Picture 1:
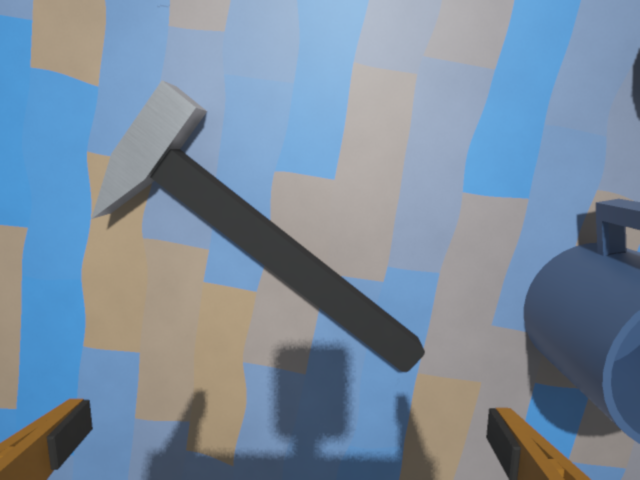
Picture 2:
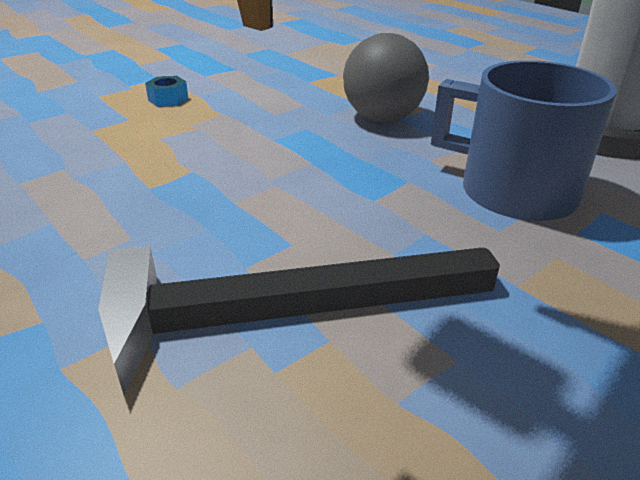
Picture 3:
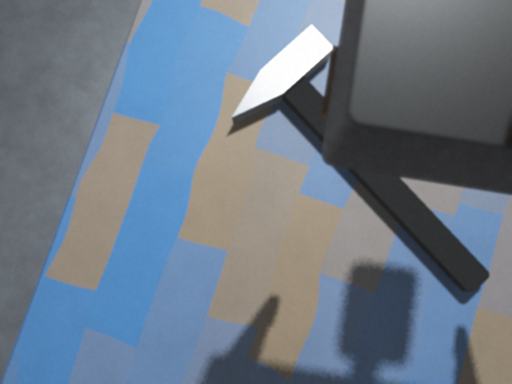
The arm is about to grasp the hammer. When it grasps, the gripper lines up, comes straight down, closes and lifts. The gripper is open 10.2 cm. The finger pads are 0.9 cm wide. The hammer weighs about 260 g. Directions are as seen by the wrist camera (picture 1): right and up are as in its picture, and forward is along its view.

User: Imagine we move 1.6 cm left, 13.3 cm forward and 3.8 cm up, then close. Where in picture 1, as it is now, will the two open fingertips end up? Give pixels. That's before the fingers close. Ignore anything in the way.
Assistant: (186, 253) and (367, 256)

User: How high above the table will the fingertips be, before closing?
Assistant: 1.2 cm

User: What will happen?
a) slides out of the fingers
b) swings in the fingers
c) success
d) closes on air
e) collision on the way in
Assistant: b
